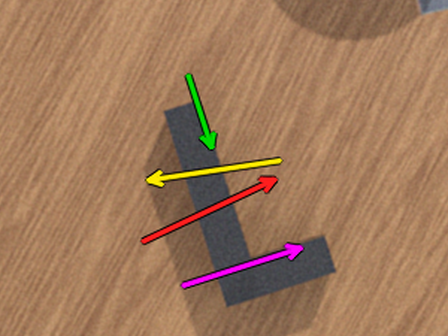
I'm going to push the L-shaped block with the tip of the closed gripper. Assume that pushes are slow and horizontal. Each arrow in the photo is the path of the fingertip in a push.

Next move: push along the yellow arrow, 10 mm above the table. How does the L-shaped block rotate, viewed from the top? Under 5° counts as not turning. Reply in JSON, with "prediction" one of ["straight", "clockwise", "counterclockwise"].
{"prediction": "counterclockwise"}
